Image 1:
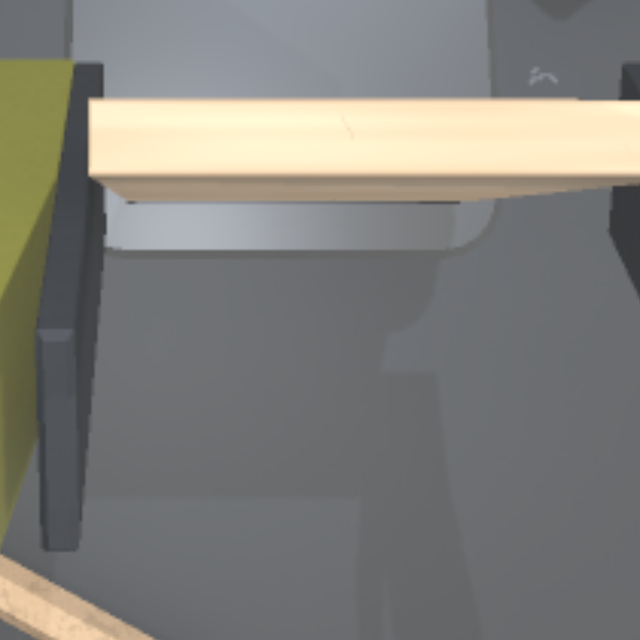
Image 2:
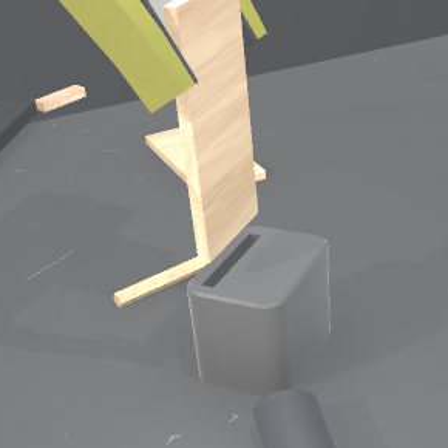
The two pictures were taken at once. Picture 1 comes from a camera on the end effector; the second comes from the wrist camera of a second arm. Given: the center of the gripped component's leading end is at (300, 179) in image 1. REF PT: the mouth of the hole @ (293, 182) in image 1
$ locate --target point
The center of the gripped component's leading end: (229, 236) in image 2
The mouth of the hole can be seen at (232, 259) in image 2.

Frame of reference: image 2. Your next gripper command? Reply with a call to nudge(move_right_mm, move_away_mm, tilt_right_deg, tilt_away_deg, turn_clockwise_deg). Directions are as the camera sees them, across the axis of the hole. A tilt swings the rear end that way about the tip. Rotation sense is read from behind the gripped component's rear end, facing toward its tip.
nudge(0.1, 0.2, 0, 0, 0)
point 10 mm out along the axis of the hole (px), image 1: (298, 179)
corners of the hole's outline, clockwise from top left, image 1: (127, 160), (458, 160), (460, 204), (126, 204)
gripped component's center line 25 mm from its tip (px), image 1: (318, 172)
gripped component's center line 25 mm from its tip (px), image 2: (222, 176)
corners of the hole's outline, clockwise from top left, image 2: (249, 233), (261, 235), (213, 287), (201, 285)
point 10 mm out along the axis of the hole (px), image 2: (230, 237)
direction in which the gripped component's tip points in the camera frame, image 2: [0.08, 0.79, 0.61]
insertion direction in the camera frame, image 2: [0.07, 0.79, 0.61]
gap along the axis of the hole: 10.3 mm
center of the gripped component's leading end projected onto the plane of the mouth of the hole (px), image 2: (232, 259)
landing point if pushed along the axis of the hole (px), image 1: (294, 182)
